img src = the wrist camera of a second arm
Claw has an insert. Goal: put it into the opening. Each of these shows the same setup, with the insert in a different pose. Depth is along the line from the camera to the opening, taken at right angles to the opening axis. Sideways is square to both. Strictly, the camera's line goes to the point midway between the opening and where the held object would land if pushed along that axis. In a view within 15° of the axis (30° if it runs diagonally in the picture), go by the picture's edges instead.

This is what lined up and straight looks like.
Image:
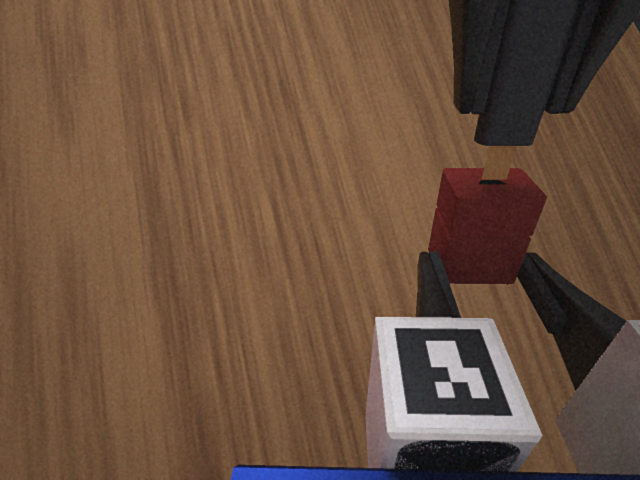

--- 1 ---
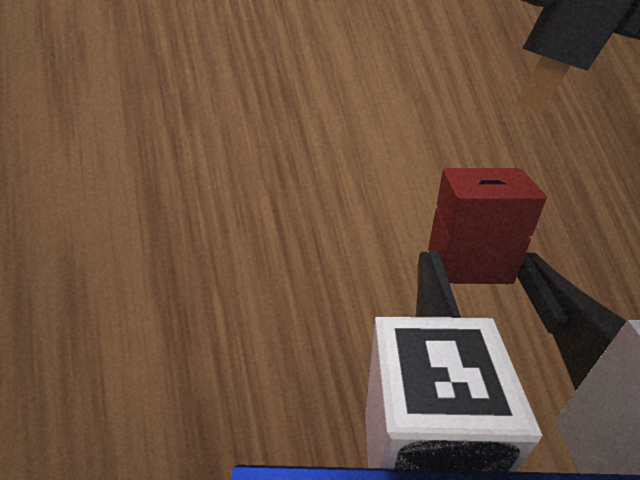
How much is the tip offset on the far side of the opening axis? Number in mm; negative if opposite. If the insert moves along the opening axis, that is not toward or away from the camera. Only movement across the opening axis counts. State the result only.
-3.9
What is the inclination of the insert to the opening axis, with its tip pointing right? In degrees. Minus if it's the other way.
-14
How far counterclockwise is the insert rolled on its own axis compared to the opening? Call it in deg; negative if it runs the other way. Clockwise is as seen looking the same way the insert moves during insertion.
-3
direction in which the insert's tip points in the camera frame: [-0.27, 0.79, 0.55]

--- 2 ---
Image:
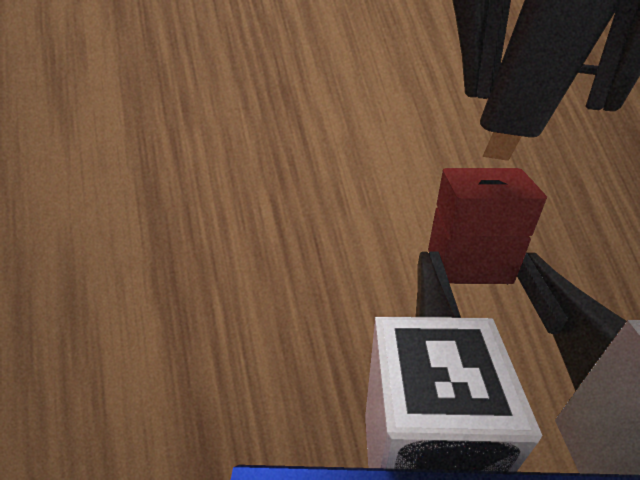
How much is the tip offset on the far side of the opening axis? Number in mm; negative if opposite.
+1.4
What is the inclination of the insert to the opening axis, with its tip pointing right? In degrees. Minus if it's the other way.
-8
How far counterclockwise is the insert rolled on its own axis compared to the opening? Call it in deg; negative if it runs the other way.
-14
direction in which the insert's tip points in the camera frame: [0.04, 0.57, 0.82]

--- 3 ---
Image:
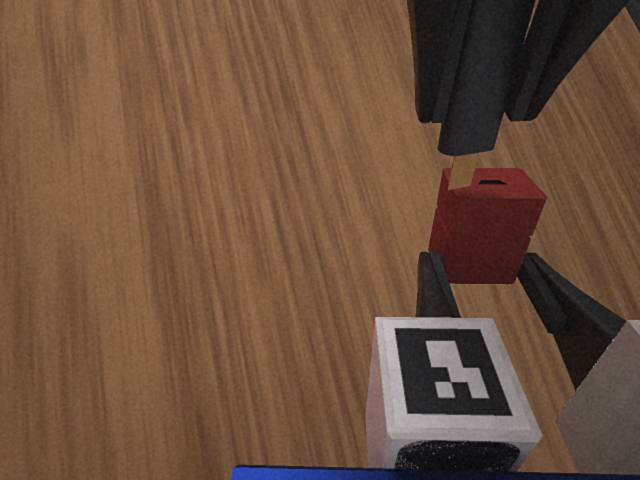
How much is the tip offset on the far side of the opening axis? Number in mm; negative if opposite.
-7.4
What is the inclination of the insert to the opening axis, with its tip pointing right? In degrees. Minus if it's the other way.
0
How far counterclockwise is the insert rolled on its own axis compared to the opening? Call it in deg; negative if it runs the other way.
+20
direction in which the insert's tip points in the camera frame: [0.01, 0.82, 0.57]

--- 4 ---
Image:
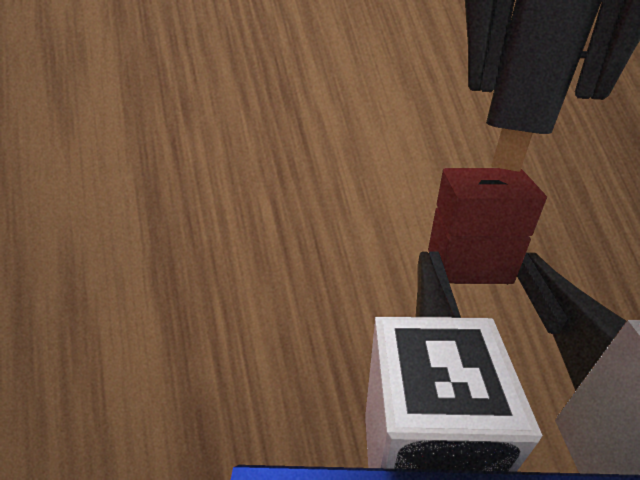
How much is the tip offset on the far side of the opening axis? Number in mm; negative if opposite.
-3.3
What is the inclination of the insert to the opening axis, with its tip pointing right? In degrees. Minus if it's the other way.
-1
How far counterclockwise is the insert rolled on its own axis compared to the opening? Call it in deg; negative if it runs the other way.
-24
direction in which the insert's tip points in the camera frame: [-0.02, 0.85, 0.53]

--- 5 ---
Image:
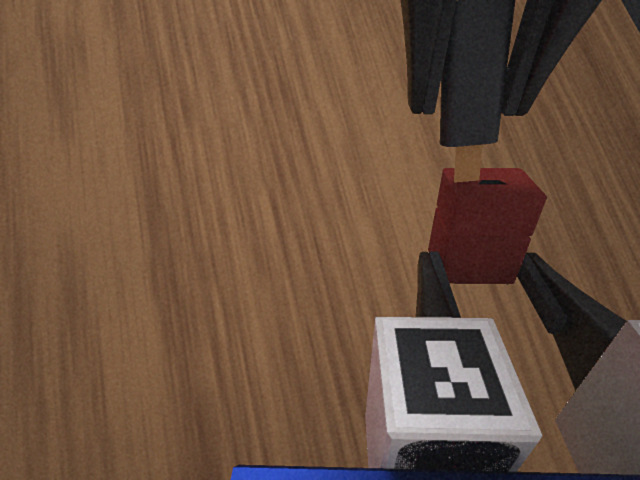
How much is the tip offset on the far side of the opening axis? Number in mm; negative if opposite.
-2.4
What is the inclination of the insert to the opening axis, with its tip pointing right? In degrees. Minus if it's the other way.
+8
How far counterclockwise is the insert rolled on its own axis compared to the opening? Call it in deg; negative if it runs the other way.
0
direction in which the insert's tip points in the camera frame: [0.10, 0.89, 0.45]

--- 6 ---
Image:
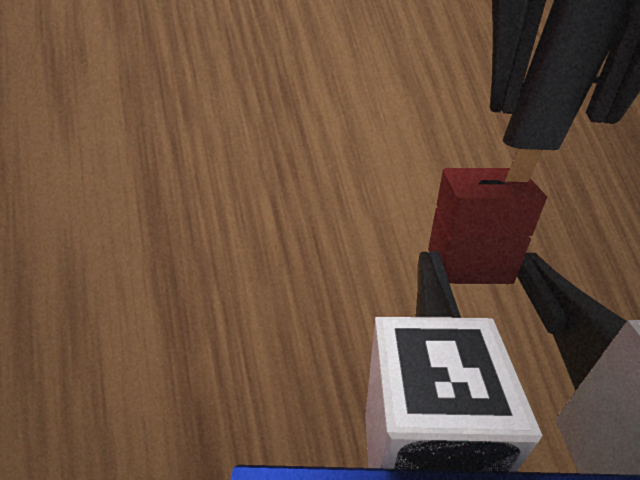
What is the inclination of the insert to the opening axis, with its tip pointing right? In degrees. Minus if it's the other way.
-5
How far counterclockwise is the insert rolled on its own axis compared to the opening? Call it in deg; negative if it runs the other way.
+5
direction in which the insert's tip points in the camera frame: [-0.07, 0.80, 0.60]
